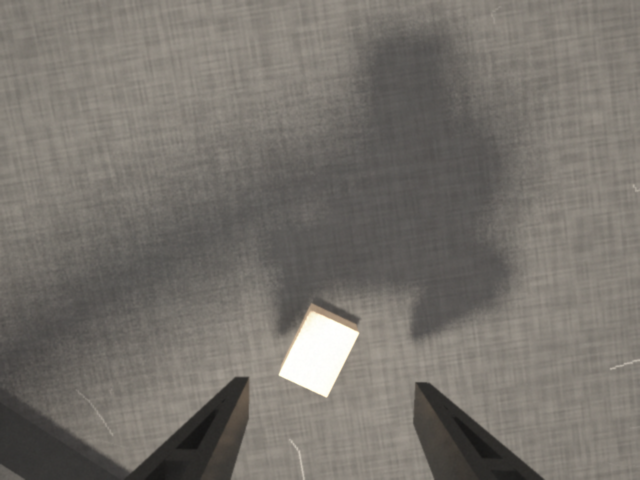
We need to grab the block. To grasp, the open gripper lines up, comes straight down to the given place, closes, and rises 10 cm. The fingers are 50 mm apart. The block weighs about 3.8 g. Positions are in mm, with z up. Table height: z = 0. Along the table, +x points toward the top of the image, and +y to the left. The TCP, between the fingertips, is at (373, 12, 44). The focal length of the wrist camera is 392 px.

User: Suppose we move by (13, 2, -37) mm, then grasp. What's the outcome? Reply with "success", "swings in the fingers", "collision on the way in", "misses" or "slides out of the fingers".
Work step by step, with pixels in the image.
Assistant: Open fingertips: (260, 319) and (386, 323)
Their height above the table: 7 mm
Way in: clear.
The fingers overlap it by 4 mm from their tips.
Width at the pads: 23 mm
Once gripped, the pads press on it about 10° from head-on.
Weight: about 3.8 g
Center of mass: (318, 348), 11 mm horizontally from the middle of where it's gripped
The pads can hold that.
Answer: success

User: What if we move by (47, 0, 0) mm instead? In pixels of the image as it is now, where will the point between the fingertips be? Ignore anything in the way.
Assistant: (332, 246)
